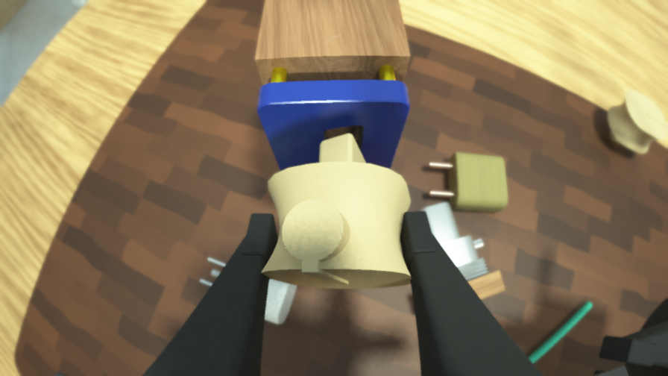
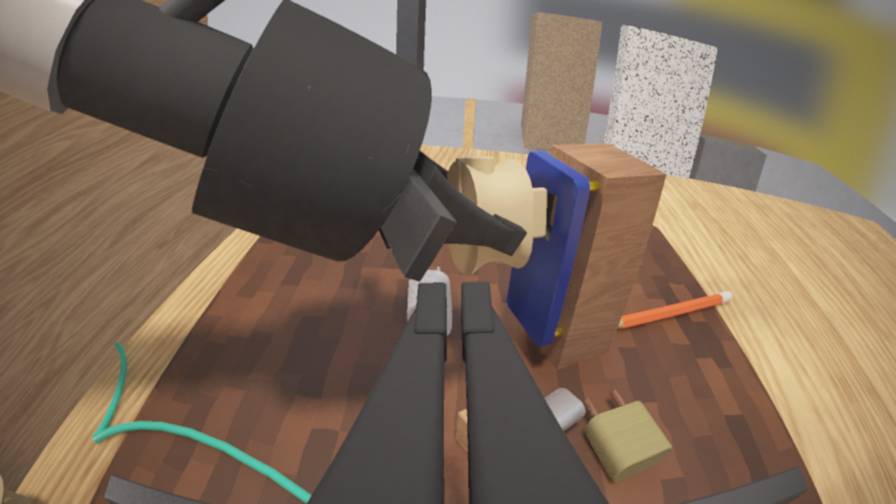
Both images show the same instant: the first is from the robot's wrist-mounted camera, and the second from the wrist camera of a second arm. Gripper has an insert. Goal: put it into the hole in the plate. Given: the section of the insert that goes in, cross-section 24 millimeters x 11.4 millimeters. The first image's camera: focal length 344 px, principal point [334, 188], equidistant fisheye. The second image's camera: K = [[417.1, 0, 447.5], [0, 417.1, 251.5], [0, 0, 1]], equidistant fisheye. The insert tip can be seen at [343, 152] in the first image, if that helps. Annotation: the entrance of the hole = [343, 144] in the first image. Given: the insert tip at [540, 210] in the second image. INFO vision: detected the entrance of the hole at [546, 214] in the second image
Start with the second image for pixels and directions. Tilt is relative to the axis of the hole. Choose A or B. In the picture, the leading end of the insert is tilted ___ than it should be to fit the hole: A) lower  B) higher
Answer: A
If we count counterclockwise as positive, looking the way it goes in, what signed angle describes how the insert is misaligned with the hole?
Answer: 16°
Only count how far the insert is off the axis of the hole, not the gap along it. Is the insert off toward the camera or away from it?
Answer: toward
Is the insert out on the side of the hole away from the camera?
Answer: No
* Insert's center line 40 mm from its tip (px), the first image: [342, 275]
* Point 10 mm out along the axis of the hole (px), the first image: [343, 171]
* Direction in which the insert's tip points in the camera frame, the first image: [0.02, -0.93, 0.37]
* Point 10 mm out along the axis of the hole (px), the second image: [529, 216]
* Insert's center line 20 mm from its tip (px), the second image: [503, 214]
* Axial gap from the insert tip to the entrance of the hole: 4 mm
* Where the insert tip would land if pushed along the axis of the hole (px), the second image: [547, 209]
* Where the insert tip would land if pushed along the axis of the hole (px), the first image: [343, 140]
